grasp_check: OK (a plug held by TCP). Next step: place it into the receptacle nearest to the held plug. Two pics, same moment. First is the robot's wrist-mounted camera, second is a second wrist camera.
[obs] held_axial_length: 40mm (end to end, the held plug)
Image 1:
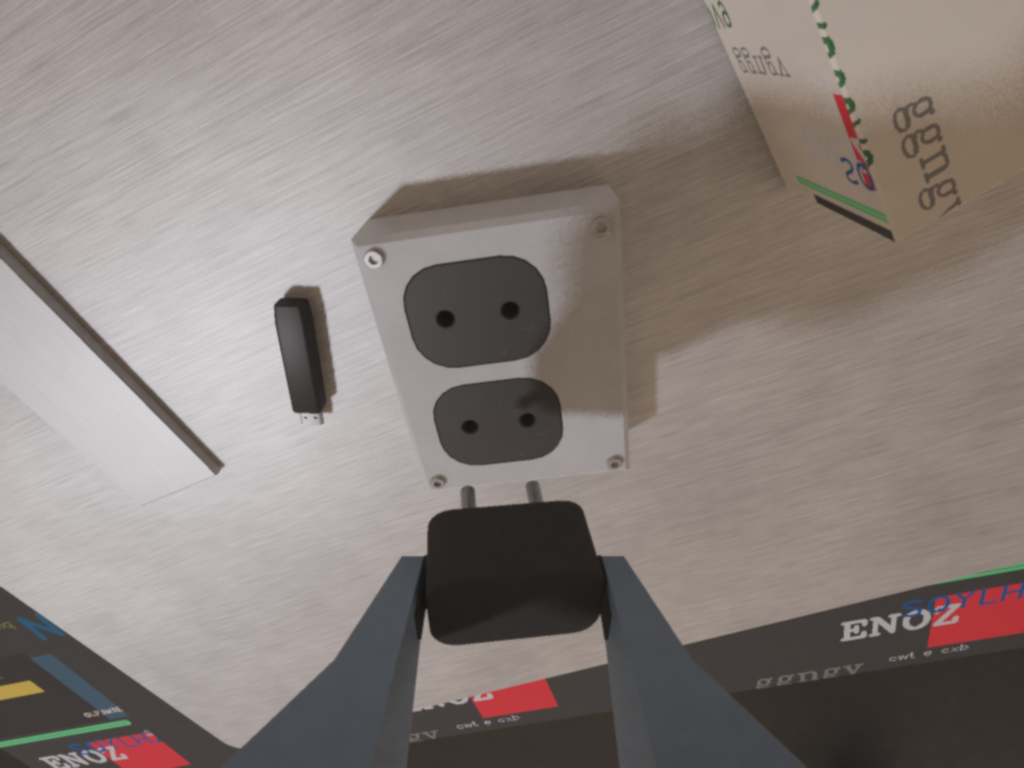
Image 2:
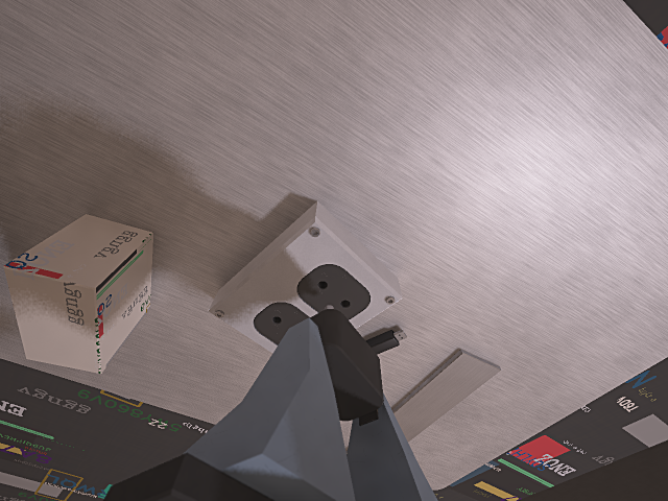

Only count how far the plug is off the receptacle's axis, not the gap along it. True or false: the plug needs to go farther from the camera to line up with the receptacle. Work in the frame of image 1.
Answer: False

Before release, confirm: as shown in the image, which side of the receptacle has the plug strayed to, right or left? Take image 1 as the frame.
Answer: Right

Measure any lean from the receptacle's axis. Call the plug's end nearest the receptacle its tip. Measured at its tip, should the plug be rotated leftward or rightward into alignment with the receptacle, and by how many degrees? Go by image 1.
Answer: Rightward, 6.5°

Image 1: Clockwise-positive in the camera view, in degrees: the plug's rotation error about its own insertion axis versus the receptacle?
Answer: 8.2°

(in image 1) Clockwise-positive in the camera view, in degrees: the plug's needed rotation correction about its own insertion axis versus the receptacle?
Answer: -8.2°

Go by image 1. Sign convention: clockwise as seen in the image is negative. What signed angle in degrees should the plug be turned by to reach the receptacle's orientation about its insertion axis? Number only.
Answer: 8.2
